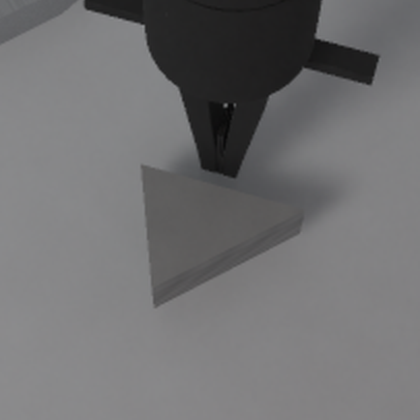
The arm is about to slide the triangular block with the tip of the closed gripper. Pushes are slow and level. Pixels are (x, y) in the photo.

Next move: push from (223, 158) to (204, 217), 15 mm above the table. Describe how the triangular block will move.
It slides along with almost no turn.

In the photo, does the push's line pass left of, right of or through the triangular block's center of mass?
Through it

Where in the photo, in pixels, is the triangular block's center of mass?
(199, 231)

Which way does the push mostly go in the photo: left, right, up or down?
down
